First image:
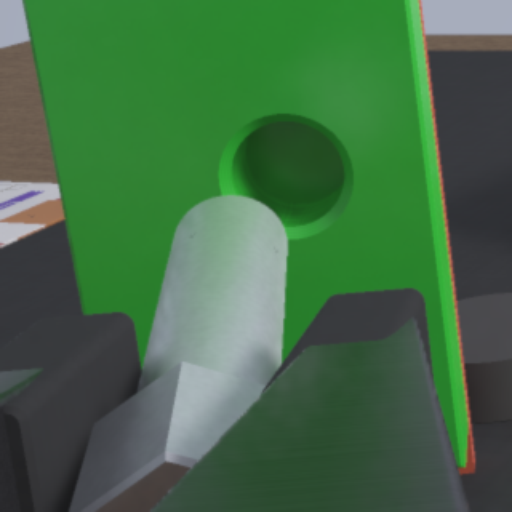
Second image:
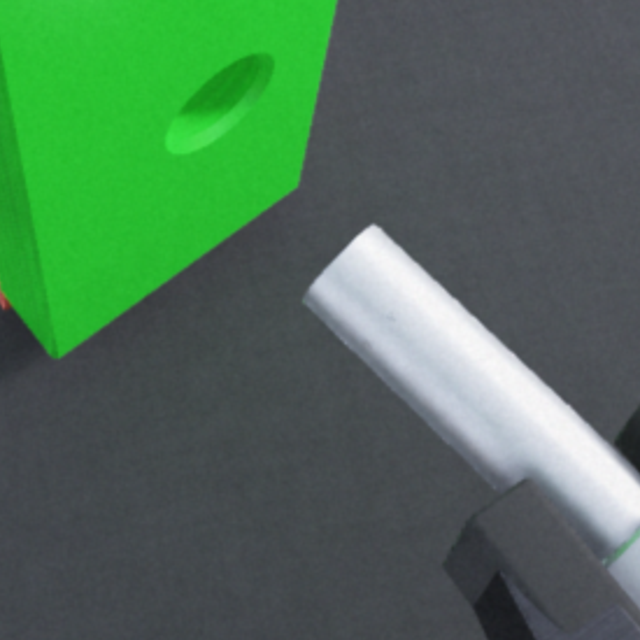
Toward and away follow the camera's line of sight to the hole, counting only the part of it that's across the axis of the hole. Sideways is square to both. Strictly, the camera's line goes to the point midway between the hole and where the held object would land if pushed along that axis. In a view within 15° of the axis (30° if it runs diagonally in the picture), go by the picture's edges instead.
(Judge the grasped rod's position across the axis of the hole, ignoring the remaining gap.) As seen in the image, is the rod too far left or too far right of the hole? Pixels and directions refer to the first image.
Too far left
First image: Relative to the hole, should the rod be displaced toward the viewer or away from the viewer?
Toward the viewer
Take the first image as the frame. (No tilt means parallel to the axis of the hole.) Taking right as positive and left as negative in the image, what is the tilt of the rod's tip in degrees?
-9°
